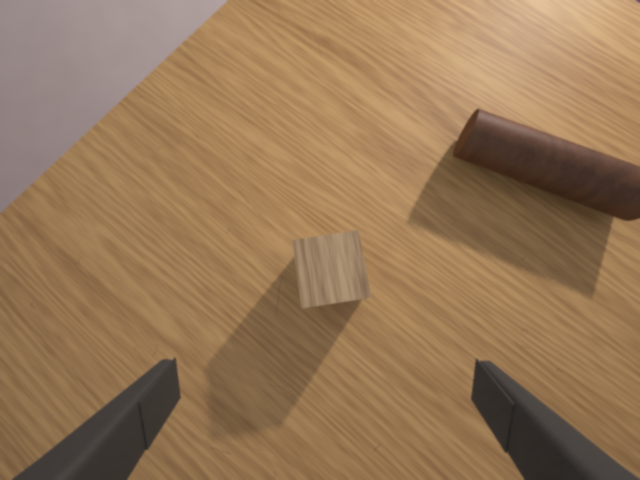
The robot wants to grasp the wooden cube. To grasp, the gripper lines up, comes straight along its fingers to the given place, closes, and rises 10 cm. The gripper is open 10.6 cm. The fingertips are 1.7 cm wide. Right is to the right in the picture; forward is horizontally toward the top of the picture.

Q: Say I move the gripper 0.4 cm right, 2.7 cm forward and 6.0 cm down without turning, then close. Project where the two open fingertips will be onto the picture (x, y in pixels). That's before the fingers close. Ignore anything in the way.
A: (239, 303) and (425, 304)

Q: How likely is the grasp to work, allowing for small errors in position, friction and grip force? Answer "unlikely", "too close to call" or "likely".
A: unlikely
